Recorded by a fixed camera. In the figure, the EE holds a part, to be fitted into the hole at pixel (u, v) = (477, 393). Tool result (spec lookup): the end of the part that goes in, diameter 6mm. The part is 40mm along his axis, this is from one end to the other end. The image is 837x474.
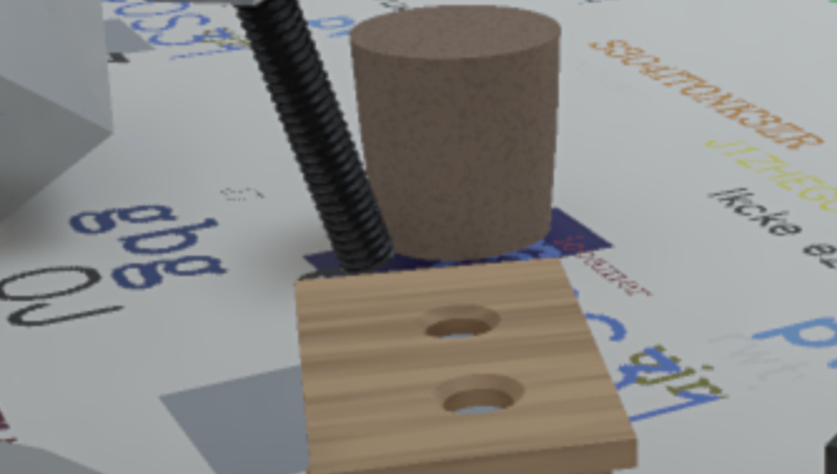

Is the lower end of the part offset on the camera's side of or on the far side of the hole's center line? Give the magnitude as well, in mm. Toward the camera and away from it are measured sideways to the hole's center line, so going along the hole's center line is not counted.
Camera's side, 1.9 mm
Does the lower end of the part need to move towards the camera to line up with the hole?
No
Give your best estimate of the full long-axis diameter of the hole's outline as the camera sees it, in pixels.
71 px
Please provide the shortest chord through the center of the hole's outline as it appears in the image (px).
30 px
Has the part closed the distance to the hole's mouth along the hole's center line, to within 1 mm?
No
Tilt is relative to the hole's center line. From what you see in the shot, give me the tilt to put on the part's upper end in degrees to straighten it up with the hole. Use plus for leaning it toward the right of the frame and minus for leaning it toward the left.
15°
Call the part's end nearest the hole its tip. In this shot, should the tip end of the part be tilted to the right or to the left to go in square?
It should be tilted to the left.
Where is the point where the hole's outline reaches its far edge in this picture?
(476, 378)
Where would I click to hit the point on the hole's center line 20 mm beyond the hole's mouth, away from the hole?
(471, 215)
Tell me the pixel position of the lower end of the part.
(368, 258)
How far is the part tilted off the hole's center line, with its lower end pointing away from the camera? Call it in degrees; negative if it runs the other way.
12
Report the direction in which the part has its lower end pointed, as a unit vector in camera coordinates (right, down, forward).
[0.21, 0.84, 0.50]
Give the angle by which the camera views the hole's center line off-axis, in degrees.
65°
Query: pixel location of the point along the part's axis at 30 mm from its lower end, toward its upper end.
(266, 5)
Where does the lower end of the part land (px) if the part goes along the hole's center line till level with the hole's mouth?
(376, 408)
